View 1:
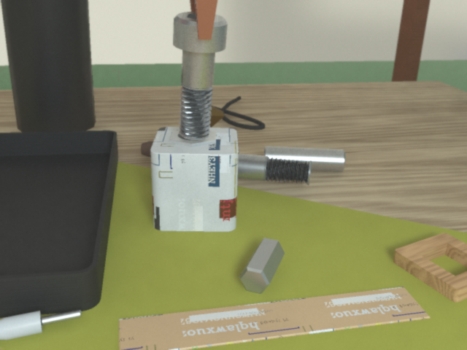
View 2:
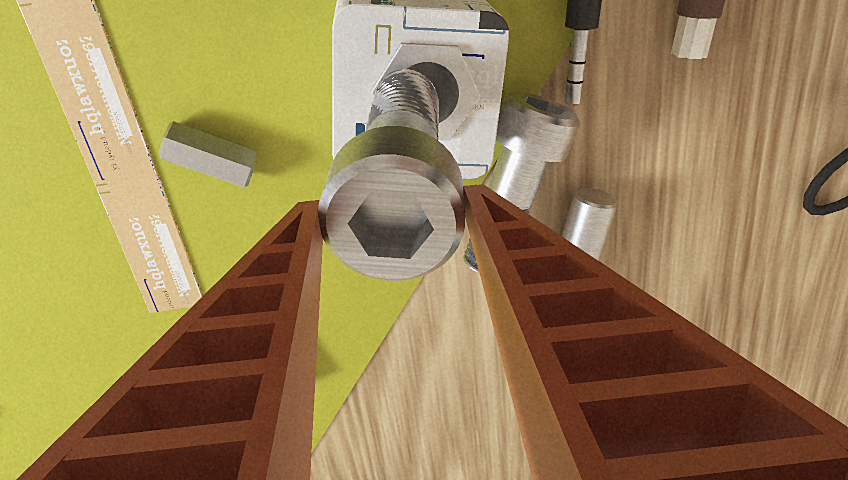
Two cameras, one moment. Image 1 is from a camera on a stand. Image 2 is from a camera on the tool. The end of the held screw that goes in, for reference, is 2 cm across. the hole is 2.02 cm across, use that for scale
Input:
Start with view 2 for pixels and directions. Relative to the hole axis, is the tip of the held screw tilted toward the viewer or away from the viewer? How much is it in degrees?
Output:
toward, 1°

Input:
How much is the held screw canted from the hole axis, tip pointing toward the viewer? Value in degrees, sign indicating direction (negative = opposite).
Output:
1

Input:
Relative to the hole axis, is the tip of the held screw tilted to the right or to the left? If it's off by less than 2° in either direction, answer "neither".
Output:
right
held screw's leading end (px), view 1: (194, 134)
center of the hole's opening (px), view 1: (193, 135)
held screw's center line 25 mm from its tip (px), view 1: (196, 97)
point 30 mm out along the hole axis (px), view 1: (193, 90)
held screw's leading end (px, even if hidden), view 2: (406, 99)
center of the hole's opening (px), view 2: (426, 94)
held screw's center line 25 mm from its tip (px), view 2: (402, 132)
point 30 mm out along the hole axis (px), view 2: (436, 128)
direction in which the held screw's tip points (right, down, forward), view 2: [0.02, -0.54, 0.84]
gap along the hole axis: 3.0 mm
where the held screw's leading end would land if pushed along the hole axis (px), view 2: (405, 96)
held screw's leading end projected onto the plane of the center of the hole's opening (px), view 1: (194, 138)

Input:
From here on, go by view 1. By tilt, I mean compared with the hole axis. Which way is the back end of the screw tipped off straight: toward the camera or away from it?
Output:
The back end is tipped toward the camera.
